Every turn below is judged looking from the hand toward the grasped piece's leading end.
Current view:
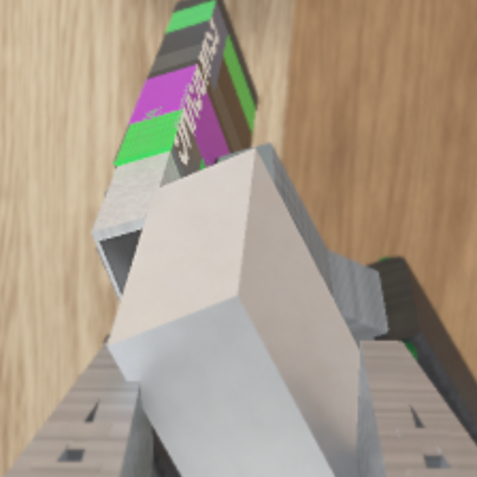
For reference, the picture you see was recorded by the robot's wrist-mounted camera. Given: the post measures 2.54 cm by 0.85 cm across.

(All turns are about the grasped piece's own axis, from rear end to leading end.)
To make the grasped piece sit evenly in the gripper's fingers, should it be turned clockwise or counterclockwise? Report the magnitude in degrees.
26.0° clockwise
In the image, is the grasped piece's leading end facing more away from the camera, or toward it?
away
